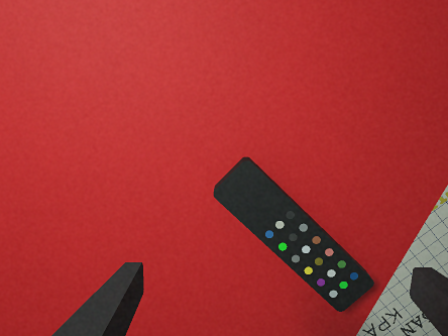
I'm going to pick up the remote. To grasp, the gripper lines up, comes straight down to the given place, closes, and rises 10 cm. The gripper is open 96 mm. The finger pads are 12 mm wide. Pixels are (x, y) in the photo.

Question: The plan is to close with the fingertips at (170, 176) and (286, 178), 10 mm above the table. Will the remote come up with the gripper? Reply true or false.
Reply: false
